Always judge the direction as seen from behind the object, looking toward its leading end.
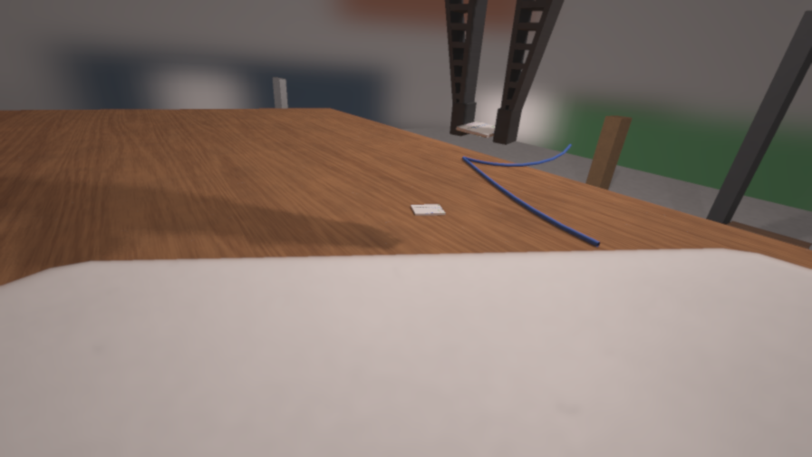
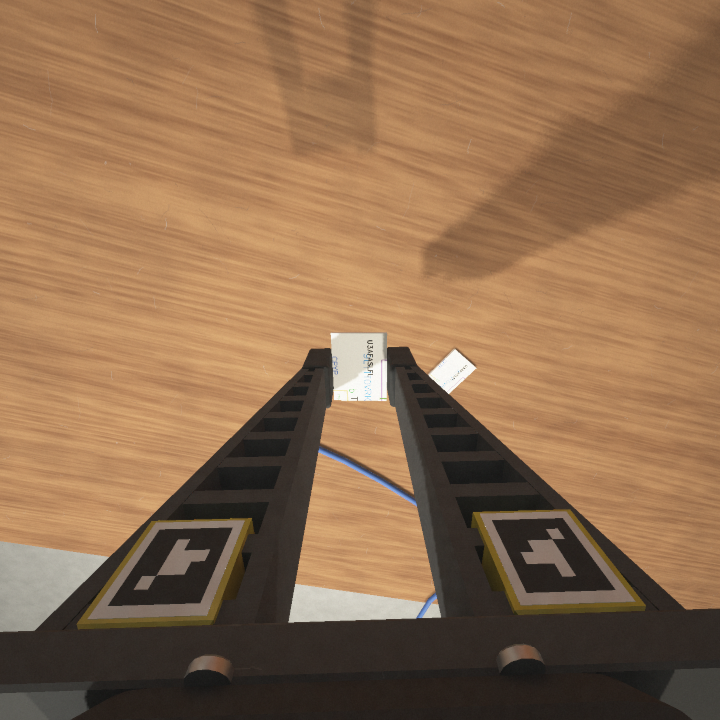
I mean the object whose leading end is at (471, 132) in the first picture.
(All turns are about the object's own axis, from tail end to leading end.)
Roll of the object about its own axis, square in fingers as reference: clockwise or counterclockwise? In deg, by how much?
counterclockwise, 4°
